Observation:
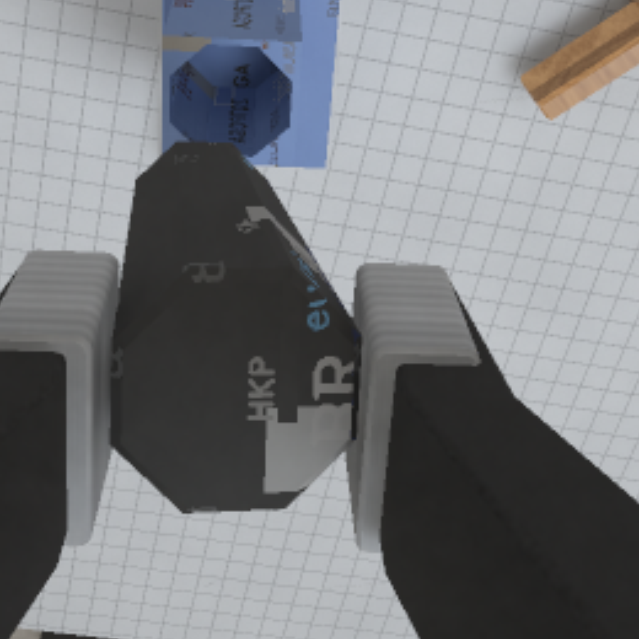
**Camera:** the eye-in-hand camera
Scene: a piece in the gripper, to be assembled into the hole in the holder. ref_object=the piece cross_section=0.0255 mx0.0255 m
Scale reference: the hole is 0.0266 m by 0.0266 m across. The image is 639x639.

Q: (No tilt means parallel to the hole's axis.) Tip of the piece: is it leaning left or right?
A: Left.
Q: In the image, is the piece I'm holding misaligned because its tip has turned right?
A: No
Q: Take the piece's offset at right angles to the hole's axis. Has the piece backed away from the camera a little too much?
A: Yes
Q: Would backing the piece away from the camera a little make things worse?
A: Yes
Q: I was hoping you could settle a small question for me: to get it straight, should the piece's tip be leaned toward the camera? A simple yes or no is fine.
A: Yes
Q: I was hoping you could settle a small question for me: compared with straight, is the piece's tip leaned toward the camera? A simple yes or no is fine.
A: No
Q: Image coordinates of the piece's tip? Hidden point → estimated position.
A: (201, 205)
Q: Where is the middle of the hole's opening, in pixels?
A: (230, 102)
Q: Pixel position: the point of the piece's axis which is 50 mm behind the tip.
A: (215, 277)
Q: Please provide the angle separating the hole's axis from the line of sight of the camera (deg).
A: 25°
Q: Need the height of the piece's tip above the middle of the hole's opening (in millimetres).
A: 28.4 mm
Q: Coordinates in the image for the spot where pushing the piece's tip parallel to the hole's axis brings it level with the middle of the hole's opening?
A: (210, 139)
